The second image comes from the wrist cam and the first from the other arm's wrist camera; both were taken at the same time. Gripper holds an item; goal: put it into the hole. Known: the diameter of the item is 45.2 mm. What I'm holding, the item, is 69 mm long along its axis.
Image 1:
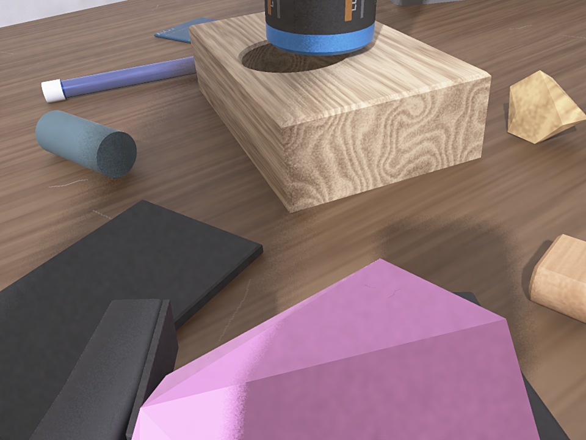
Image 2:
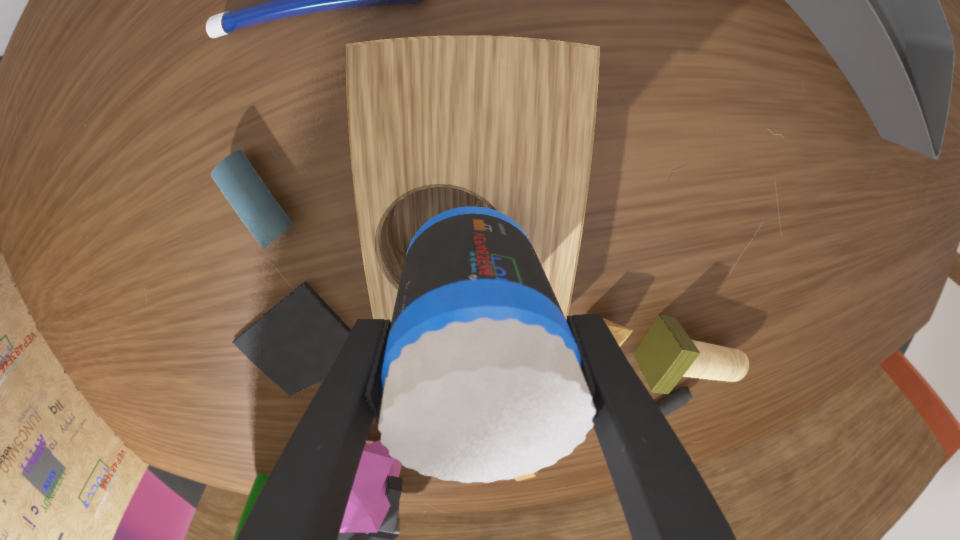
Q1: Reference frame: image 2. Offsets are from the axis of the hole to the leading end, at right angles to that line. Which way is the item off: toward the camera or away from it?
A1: Away from the camera, 2 mm.
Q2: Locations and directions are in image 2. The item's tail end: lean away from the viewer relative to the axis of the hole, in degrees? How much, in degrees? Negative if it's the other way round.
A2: 1
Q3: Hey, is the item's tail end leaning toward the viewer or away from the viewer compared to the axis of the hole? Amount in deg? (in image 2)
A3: away, 1°
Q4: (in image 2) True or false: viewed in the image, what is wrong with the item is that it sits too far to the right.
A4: True
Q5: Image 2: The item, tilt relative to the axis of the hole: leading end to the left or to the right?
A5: left
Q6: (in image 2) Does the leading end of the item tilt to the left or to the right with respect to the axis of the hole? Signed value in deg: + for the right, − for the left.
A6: -4
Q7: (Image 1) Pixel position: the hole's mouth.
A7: (294, 52)
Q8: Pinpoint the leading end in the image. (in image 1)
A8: (319, 39)
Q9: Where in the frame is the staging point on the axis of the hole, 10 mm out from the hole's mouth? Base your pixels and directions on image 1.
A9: (293, 28)
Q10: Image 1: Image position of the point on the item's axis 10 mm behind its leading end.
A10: (320, 15)
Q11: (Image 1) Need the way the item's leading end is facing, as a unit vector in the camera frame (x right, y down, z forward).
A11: [0.01, 0.82, 0.58]
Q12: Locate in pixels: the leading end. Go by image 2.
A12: (470, 265)
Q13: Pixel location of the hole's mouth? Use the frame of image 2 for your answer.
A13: (441, 250)
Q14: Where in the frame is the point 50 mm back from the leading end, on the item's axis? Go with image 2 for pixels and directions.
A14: (481, 371)
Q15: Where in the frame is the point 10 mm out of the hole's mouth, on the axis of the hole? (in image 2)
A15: (438, 263)
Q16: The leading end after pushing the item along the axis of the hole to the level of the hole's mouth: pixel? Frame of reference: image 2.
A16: (470, 259)
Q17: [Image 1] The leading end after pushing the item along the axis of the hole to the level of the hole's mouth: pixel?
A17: (320, 49)
